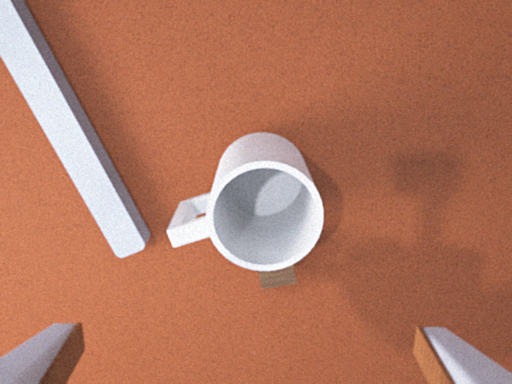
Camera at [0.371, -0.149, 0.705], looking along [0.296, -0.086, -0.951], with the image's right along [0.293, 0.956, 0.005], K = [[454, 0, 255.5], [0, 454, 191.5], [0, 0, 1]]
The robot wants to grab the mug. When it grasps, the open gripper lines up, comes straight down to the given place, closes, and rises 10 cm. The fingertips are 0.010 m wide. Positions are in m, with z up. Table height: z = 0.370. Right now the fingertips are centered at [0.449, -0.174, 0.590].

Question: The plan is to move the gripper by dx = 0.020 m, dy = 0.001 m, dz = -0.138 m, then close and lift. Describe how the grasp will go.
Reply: It's held firmly, and lifts cleanly.

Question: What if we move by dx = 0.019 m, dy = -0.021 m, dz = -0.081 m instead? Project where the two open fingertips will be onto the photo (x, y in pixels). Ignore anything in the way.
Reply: [118, 276] and [322, 278]
